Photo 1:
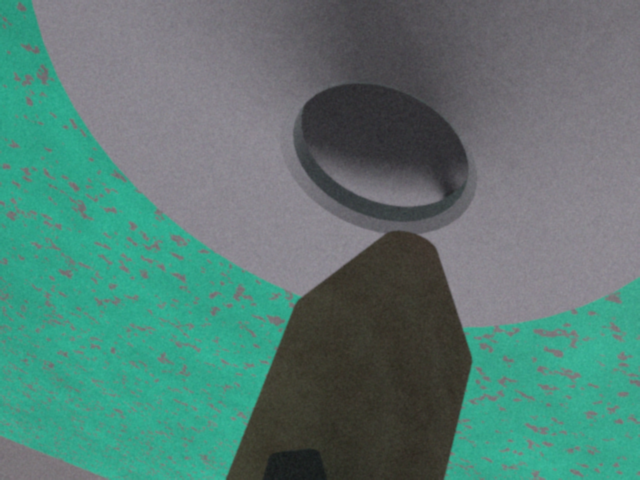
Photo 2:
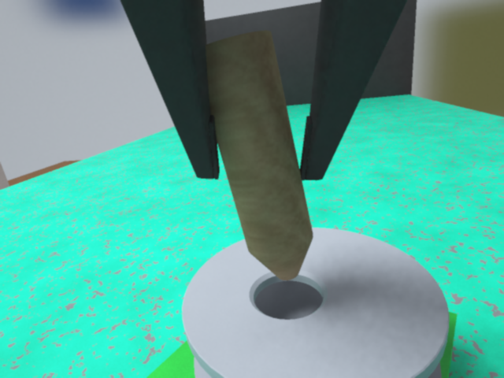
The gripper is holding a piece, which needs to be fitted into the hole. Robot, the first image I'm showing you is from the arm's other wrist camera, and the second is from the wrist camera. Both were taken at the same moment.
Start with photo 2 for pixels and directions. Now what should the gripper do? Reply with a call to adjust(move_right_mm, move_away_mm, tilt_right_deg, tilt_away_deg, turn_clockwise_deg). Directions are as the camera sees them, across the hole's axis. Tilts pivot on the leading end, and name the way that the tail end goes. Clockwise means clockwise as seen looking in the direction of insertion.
adjust(-0.8, 10.5, 8, 0, 0)
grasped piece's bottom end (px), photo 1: (409, 247)
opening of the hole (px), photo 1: (374, 165)
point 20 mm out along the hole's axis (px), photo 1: (334, 256)
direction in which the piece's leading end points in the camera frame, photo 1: [0.33, -0.82, 0.47]
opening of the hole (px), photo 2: (287, 291)
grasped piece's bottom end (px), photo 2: (288, 273)
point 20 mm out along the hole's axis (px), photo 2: (284, 251)
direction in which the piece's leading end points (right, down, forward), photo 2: [0.24, 0.92, 0.31]
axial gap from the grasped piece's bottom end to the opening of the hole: 16 mm
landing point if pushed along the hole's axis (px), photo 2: (290, 307)
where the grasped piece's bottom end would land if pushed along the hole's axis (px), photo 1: (436, 171)
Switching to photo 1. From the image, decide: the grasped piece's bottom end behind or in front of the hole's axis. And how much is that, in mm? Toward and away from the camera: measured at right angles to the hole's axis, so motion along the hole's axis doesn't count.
4 mm in front
